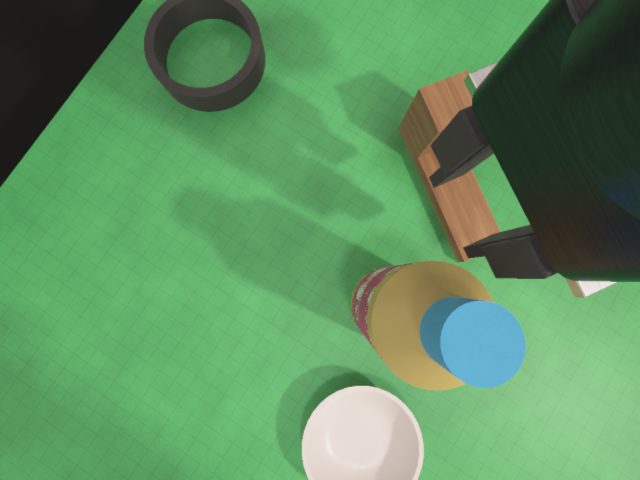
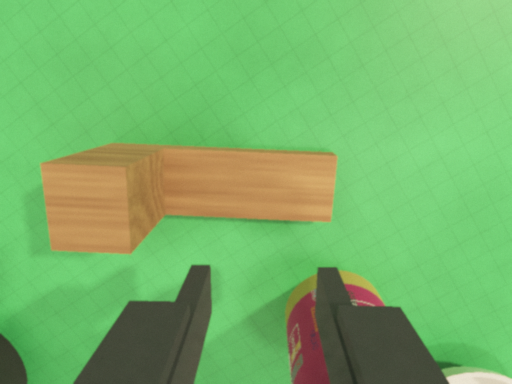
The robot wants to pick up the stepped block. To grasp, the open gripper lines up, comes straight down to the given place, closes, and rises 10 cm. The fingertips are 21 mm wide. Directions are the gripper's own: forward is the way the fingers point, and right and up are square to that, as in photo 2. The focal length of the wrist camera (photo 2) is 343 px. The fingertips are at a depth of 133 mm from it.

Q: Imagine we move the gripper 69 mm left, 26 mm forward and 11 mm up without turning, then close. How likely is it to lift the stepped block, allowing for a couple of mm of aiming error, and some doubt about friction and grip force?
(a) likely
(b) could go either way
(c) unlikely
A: a

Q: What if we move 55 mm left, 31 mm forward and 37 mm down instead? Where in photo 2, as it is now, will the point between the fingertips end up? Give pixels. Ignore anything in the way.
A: (154, 318)

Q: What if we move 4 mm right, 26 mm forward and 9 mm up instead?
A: (274, 240)
